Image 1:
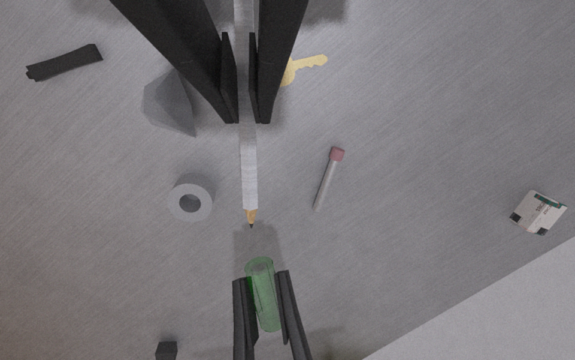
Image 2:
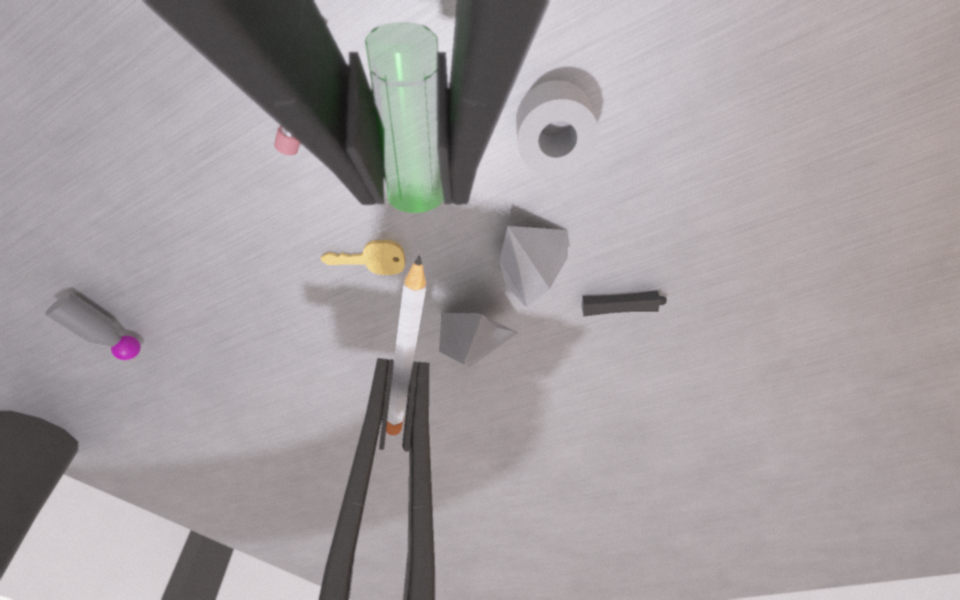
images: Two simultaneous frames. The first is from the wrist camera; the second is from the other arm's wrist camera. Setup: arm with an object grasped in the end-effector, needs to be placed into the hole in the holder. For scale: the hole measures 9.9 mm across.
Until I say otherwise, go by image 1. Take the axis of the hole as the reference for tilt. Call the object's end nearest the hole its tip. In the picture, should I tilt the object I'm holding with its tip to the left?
No
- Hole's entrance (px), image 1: [258, 265]
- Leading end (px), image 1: [251, 227]
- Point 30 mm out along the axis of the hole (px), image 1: [247, 221]
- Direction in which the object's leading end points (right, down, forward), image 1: [-0.01, 0.93, 0.35]
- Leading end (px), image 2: [419, 256]
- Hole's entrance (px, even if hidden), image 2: [416, 195]
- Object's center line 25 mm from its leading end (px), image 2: [411, 304]
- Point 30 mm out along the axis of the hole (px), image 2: [423, 268]
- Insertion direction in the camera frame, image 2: [0.01, -0.68, -0.73]
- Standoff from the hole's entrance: 25.2 mm
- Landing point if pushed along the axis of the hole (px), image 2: [412, 194]
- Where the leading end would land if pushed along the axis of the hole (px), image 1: [260, 264]
